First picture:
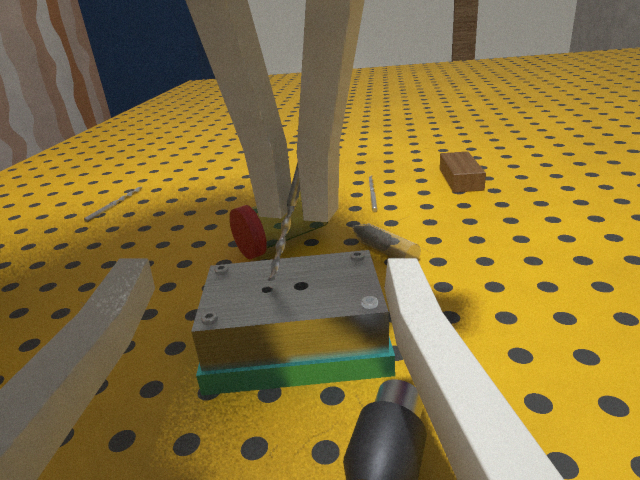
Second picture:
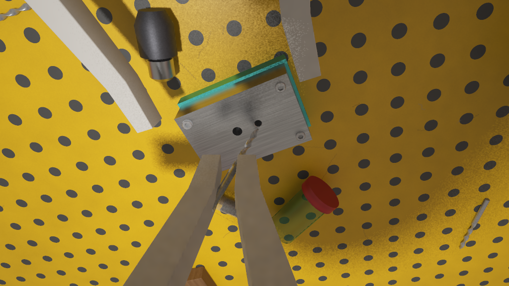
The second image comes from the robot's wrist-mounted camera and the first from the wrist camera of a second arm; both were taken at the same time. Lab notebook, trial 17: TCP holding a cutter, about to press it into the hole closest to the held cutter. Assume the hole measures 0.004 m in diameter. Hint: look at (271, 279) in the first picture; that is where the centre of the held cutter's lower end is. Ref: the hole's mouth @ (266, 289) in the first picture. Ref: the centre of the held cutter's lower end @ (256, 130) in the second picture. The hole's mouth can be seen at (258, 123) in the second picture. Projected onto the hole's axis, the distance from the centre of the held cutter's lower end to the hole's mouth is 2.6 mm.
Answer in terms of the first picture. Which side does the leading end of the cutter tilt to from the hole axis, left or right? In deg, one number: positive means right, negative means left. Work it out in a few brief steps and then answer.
Leading end at (271, 279)
30 mm back along its center line: (289, 210)
If it were straight, that would be at (260, 207)
The difference has a component of 28.6 px right
At about 2.88 px/mm, that's 28.6 / 2.88 = 9.9 mm
Its back end leans asin(9.9 / 30) = 19° that way, so its leading end points left
Answer: -19

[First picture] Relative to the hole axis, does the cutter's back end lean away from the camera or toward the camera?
Toward

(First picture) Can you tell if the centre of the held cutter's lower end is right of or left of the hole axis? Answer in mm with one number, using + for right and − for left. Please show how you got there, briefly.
Leading end at (271, 279), hole at (266, 289)
Gap along the axis ≈ 2.6 mm
Pushed straight in, it lands at (272, 285)
Its miss has a component of 5.7 px right
Scale that way ≈ 2.66 px/mm
Offset = 5.7 / 2.66 = 2.1 mm
Answer: 2.1

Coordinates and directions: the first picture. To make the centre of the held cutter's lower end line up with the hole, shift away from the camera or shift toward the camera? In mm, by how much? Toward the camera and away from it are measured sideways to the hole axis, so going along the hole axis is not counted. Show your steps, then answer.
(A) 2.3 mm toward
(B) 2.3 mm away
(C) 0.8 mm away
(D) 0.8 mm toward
The first picture: leading end at (271, 279), hole at (266, 289)
The second picture: leading end at (256, 130), hole at (258, 123)
Let g be the gap along the axis, d the offset away from the first picture's camera, and s the offset to the right in the first picture
s ≈ 2.1 mm
In the first picture it looks 3.4 mm out along the axis: 0.84 g + 0.54 d = 3.4
In the second picture it looks -0.7 mm across the axis (right is positive): 0.49 d - 0.87 s = -0.7
Solving: g = 2.6 mm, d = 2.3 mm
Answer: A
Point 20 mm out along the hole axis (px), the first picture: (259, 242)
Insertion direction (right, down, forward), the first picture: [0.09, 0.88, 0.46]
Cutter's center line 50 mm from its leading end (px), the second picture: (218, 194)
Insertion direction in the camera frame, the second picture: [0.00, -0.53, 0.85]
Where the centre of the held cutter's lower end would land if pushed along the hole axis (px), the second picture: (256, 128)

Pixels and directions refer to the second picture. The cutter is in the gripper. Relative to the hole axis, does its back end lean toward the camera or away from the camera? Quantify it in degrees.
Away, 6°
